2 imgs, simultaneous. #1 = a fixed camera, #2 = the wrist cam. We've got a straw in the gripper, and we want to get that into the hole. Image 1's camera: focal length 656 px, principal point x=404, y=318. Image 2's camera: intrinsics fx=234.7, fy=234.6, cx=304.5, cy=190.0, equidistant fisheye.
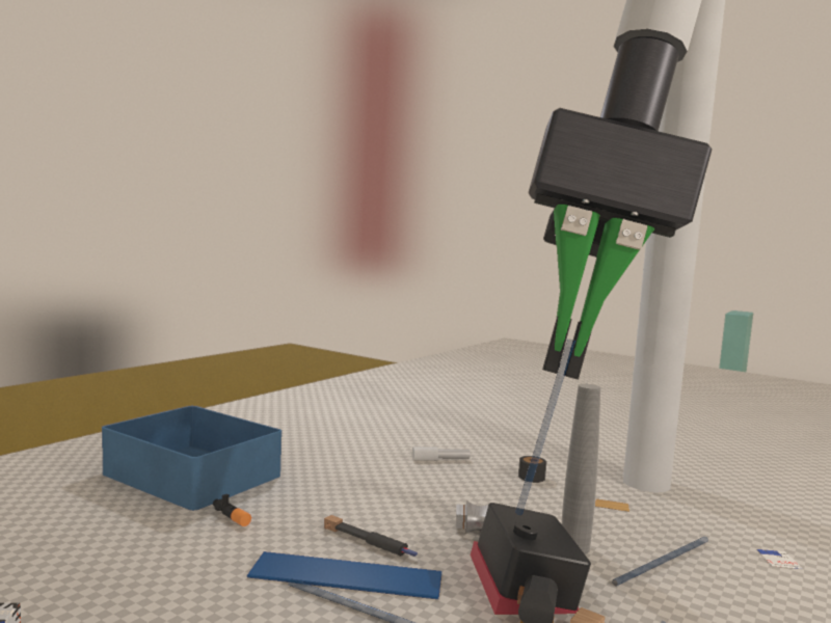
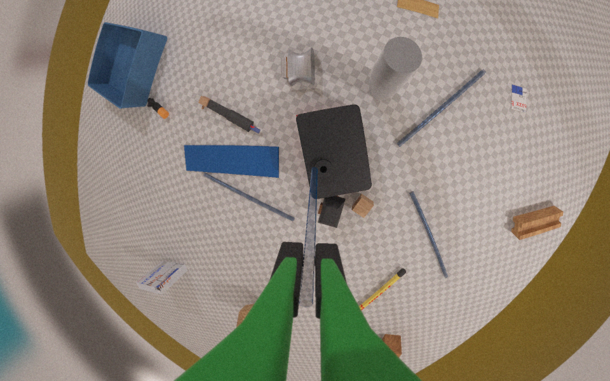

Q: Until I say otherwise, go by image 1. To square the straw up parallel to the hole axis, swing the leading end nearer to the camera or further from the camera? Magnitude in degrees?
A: 9° nearer
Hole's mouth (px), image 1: x=526, y=527
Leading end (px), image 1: x=518, y=513
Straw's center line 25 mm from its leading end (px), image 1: x=527, y=484
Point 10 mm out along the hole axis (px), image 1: x=530, y=515
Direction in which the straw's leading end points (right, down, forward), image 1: [-0.22, 0.94, 0.26]
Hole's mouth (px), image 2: x=323, y=169
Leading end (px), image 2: x=314, y=169
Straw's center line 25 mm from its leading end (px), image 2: x=313, y=181
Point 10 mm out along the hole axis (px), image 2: x=323, y=171
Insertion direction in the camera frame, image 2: [0.04, -0.28, 0.96]
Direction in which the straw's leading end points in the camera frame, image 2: [0.06, -0.43, 0.90]
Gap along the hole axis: 8.5 mm
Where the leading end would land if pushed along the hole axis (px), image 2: x=314, y=168
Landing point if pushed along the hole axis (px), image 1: x=515, y=523
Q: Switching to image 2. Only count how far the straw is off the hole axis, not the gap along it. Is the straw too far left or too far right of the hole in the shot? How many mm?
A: Left, 8.2 mm
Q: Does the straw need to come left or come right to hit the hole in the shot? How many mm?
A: Right, 8.2 mm
